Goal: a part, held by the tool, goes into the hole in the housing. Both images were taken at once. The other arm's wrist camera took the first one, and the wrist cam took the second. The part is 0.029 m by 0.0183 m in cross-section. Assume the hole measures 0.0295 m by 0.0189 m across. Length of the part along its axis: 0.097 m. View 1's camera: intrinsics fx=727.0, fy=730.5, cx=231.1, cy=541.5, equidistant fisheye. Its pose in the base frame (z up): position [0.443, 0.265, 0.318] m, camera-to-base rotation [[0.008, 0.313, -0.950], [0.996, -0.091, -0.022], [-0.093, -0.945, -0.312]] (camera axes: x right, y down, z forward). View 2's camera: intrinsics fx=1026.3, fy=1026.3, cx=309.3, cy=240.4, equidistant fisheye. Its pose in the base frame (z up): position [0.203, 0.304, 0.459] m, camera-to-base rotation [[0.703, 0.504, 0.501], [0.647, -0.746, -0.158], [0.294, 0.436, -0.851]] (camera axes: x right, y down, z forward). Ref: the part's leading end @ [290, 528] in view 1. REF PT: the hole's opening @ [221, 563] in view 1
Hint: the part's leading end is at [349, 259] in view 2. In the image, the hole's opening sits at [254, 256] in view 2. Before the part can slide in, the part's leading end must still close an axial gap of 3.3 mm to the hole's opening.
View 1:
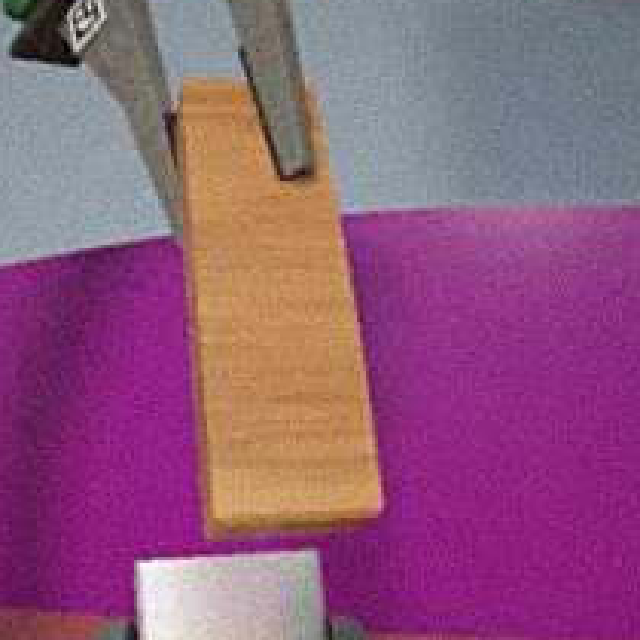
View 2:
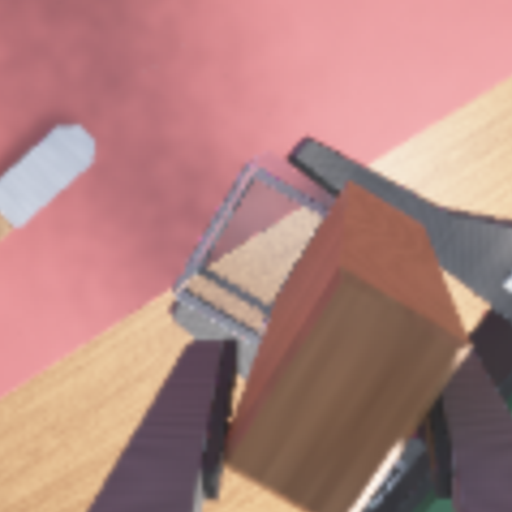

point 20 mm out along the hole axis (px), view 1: [213, 465]
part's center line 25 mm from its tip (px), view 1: [276, 395]
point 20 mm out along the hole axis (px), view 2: [244, 275]
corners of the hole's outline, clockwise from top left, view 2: [251, 175], [327, 221], [257, 335], [183, 291]
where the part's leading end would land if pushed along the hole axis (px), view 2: [350, 257]
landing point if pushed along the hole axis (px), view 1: [292, 546]

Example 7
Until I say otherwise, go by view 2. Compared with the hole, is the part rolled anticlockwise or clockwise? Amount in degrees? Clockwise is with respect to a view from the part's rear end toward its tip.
0°

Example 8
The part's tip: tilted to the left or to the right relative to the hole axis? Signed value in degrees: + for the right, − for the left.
0

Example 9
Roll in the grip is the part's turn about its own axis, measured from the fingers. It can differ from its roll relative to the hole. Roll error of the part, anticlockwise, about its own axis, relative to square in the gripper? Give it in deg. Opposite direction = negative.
-32
